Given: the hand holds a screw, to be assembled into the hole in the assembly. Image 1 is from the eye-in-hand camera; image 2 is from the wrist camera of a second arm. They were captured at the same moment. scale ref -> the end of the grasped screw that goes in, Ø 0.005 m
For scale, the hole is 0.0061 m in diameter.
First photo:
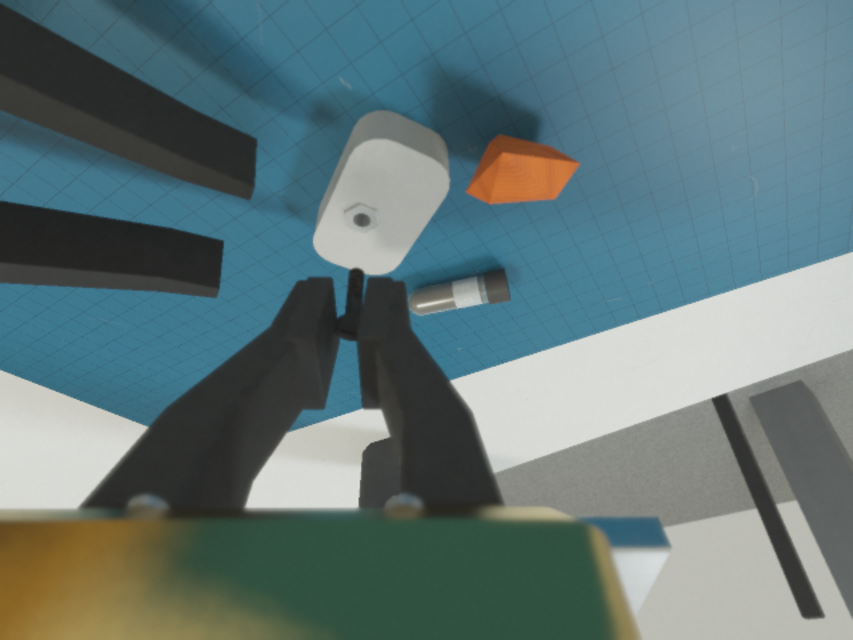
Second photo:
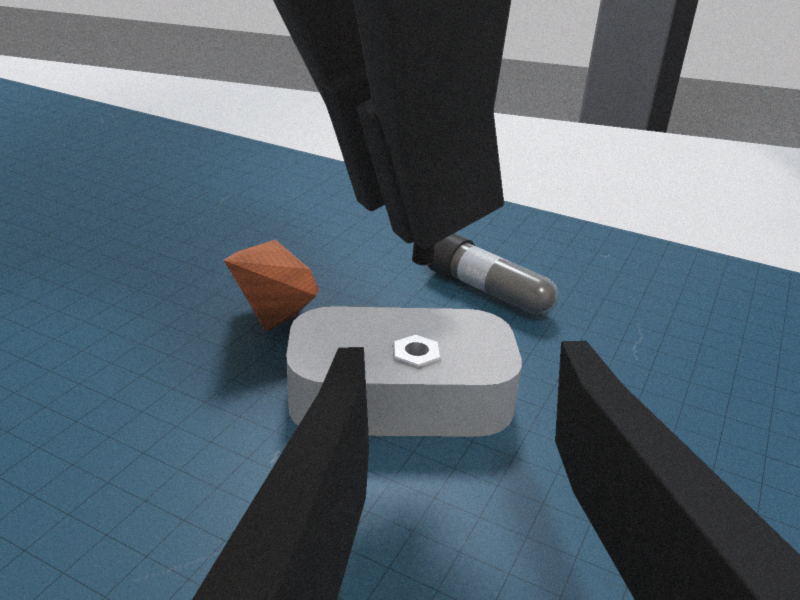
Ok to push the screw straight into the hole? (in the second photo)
Yes. It's lined up and straight, so guide it straight in.
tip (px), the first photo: [356, 272]
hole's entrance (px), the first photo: [361, 220]
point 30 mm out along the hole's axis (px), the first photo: [355, 286]
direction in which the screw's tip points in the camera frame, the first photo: [-0.02, -0.82, 0.57]
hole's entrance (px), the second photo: [416, 348]
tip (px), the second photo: [422, 260]
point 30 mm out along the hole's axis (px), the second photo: [425, 239]
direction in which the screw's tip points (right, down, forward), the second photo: [-0.08, 0.86, 0.50]
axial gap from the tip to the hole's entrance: 24.4 mm
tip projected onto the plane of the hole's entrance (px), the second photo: [415, 348]
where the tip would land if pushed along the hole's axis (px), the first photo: [362, 219]
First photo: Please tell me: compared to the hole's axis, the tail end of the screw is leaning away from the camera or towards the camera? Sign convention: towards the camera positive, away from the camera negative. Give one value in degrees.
-2
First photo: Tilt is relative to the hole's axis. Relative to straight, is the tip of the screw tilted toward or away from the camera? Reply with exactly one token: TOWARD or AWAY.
TOWARD
